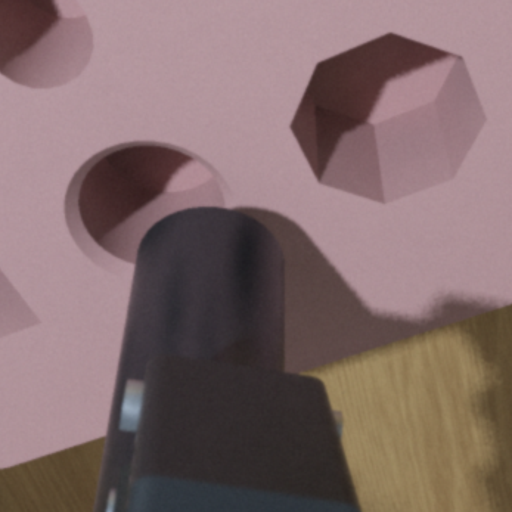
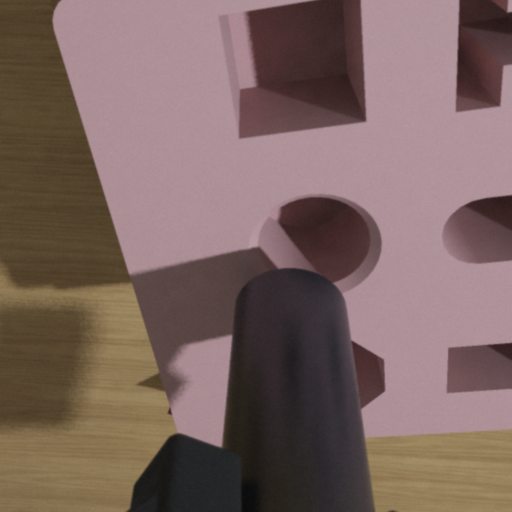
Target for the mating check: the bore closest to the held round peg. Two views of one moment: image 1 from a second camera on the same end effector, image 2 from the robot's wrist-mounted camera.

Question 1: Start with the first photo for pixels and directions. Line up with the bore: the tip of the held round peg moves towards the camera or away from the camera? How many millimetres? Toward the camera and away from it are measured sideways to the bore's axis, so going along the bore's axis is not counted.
towards, 1.0 mm
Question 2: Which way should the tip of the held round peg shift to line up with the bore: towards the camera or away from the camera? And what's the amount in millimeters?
towards, 1.0 mm
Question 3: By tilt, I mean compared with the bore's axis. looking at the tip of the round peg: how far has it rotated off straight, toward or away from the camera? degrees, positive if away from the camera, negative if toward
-3°
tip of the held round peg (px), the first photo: (210, 265)
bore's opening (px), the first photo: (150, 215)
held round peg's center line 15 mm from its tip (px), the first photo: (204, 333)
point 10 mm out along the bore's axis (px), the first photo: (144, 253)
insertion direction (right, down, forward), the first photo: [0.05, -0.61, 0.79]
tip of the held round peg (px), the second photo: (290, 312)
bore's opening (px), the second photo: (314, 249)
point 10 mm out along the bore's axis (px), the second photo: (319, 280)
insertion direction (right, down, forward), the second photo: [0.07, -0.52, 0.85]
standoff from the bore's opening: 9.7 mm
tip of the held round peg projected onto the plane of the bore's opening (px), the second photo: (287, 281)
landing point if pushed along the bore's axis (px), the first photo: (213, 229)
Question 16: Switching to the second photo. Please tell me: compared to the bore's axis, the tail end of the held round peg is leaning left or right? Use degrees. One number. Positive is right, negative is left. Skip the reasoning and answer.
-3
